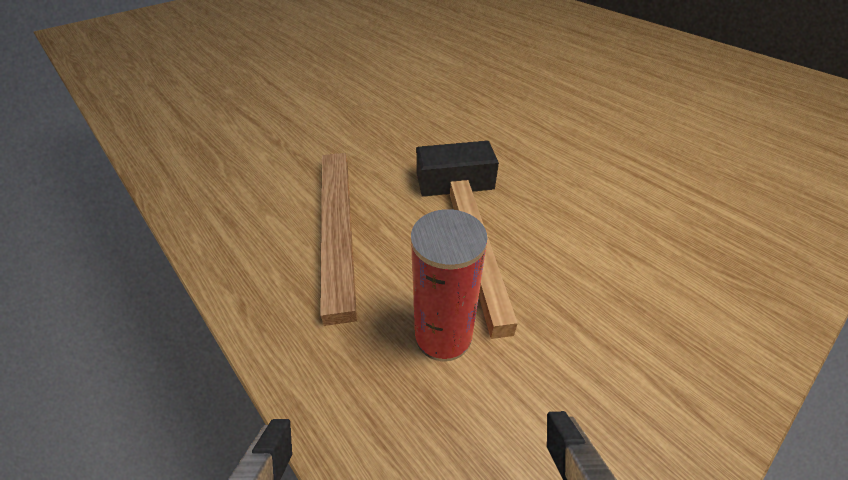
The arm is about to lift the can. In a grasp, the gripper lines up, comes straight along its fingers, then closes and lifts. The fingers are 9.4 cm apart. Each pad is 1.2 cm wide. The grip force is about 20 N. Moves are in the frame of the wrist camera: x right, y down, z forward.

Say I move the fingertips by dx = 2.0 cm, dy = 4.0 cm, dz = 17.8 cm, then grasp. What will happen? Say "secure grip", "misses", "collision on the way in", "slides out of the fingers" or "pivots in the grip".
misses
